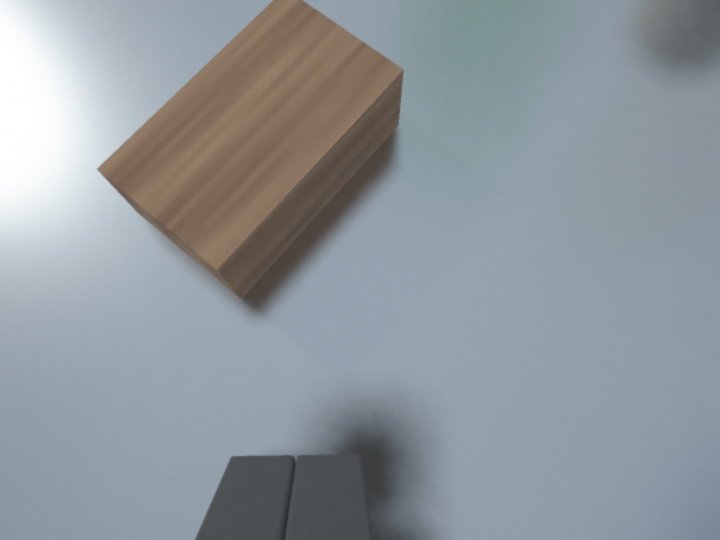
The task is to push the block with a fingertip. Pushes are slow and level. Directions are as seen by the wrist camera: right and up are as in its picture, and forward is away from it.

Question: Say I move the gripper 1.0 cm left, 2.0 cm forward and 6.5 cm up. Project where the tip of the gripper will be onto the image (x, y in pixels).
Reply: (258, 112)

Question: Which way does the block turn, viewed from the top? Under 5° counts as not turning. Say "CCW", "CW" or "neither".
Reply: CW

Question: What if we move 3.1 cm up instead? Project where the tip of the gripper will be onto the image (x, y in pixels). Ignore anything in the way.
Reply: (300, 305)
